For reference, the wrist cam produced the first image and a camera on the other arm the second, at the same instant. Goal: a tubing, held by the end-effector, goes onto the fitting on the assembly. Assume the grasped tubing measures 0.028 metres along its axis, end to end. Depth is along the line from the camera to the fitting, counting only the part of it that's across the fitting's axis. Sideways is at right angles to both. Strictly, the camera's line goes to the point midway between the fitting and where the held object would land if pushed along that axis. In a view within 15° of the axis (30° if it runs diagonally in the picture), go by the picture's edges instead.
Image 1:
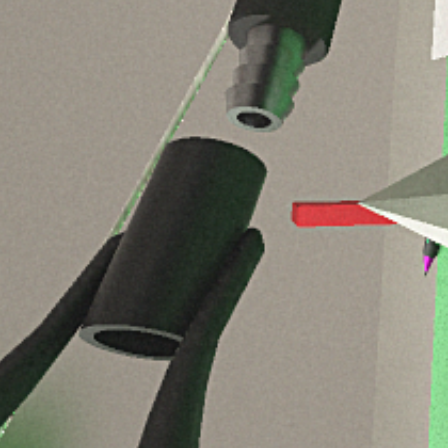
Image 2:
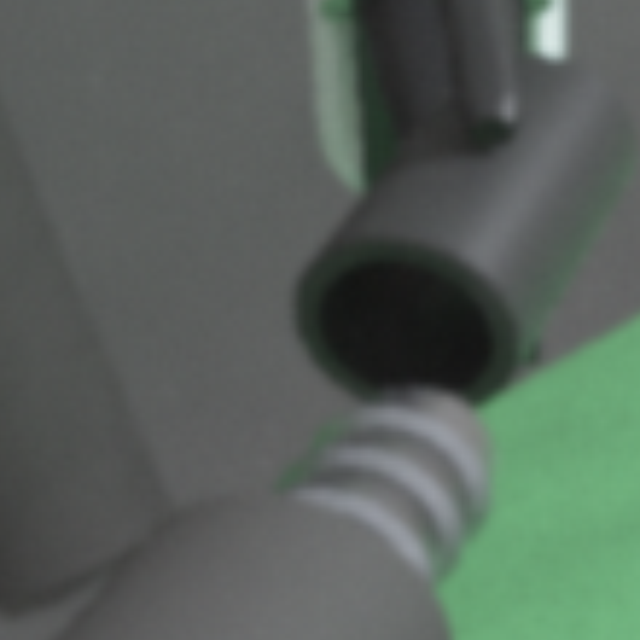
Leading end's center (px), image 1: (216, 161)
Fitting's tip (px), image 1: (254, 119)
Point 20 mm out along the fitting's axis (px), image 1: (220, 230)
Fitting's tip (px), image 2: (427, 446)
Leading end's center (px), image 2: (406, 331)
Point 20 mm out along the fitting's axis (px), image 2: (547, 287)
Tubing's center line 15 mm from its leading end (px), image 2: (483, 218)
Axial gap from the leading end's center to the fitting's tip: 11.2 mm
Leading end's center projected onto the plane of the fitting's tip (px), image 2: (327, 424)
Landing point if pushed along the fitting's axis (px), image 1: (236, 101)
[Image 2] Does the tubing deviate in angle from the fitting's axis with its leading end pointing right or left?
Right
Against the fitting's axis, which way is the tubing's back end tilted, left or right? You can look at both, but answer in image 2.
Left
